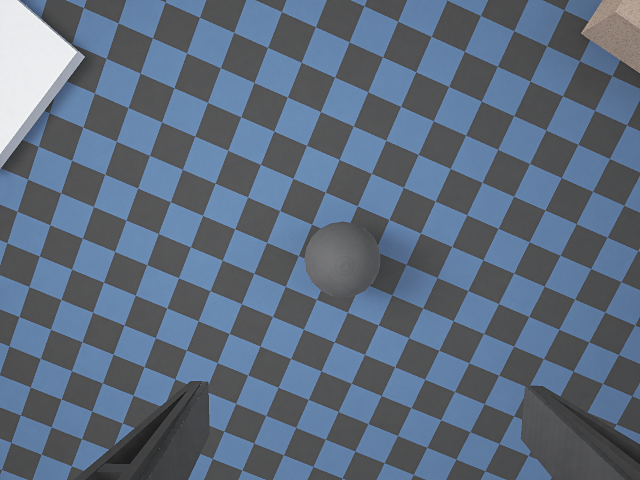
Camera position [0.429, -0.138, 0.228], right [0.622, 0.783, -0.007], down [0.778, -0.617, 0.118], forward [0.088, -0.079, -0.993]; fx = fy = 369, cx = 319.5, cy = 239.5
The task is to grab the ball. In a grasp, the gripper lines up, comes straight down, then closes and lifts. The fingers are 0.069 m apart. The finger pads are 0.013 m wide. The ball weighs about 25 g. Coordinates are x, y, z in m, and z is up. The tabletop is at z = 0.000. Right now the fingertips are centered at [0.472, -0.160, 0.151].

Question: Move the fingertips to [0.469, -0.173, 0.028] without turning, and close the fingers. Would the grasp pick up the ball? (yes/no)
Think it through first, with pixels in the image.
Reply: Open fingertips: [255, 291] and [380, 292]
Their height above the table: 0.028 m
Way in: clear.
The fingers overlap it by 0.011 m from their tips.
They only catch its edge, so the first finger pushes it aside.
Answer: no

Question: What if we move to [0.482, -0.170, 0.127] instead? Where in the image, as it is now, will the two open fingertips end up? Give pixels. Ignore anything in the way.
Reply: [230, 404] and [467, 407]

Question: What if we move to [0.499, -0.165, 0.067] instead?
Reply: [296, 352] and [447, 354]

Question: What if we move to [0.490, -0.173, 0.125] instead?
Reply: [244, 426] and [475, 429]

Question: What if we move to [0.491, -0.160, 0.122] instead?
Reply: [278, 398] and [505, 401]

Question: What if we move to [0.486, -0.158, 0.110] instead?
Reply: [279, 366] and [485, 369]

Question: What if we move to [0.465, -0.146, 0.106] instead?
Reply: [267, 292] and [472, 294]
